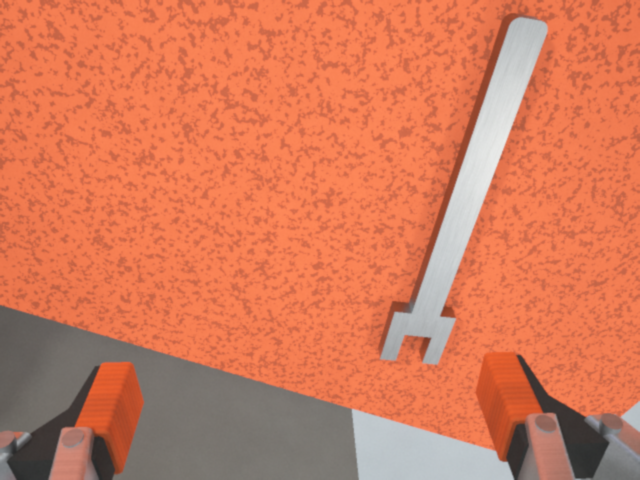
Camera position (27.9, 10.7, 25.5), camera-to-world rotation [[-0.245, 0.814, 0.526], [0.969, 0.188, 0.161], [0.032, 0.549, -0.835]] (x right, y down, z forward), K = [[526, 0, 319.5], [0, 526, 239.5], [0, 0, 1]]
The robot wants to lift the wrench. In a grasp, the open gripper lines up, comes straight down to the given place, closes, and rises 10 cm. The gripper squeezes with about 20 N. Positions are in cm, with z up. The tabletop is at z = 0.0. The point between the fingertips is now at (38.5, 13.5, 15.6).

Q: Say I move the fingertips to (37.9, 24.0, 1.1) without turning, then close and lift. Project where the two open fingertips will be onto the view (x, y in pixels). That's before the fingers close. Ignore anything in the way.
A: (415, 189) and (588, 185)

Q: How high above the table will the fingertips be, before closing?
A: 1.1 cm

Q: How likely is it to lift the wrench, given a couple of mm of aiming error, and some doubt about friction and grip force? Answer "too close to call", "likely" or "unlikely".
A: too close to call

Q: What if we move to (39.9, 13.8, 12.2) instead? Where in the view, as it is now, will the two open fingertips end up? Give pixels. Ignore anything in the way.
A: (171, 333) and (442, 326)

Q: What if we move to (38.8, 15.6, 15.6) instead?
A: (218, 401) and (545, 391)

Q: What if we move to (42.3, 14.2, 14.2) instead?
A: (164, 428) and (440, 420)

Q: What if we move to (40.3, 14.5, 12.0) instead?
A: (193, 341) and (456, 334)

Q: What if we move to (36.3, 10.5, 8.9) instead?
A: (103, 175) and (370, 170)
